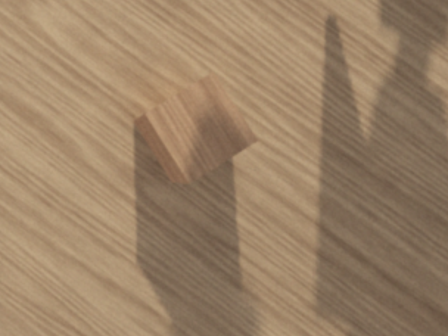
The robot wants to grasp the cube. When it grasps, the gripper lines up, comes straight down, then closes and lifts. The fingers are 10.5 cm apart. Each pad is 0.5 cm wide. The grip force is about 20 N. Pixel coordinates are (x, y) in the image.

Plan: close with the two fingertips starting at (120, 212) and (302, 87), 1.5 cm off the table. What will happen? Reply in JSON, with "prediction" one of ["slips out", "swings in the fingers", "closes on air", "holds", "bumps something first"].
{"prediction": "holds"}
